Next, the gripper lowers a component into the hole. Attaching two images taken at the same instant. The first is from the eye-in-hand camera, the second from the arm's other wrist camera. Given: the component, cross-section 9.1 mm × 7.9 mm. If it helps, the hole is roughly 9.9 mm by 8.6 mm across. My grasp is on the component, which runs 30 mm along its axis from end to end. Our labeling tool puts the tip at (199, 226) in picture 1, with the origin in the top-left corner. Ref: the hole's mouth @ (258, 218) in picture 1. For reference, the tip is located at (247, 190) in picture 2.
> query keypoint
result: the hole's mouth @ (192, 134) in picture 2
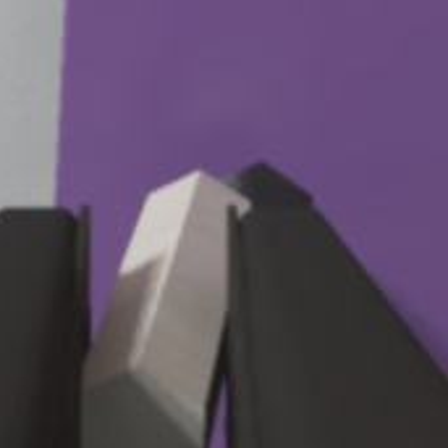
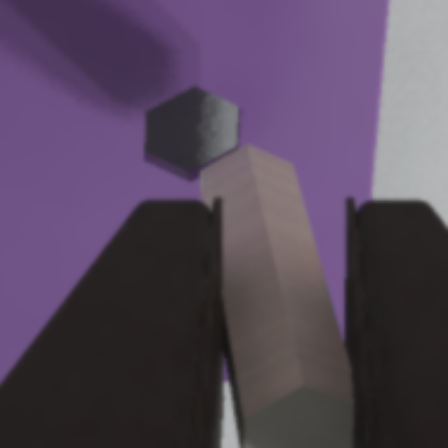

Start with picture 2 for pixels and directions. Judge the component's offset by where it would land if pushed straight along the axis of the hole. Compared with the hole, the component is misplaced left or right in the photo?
Right

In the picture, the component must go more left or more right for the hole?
More left

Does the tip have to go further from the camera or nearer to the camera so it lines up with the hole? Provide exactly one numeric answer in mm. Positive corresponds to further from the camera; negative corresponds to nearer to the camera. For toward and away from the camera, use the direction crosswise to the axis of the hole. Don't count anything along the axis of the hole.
-2.5
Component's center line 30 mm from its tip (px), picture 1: (137, 437)
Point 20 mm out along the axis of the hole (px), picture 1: (226, 332)
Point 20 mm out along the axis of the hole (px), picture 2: (221, 273)
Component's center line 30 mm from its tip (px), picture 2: (302, 440)
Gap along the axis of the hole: 6.7 mm
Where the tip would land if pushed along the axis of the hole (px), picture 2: (236, 148)
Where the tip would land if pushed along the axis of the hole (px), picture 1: (211, 193)

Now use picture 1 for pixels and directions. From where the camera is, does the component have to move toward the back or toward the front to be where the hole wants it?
back

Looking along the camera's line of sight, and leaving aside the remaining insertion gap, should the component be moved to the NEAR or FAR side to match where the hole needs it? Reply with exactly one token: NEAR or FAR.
FAR
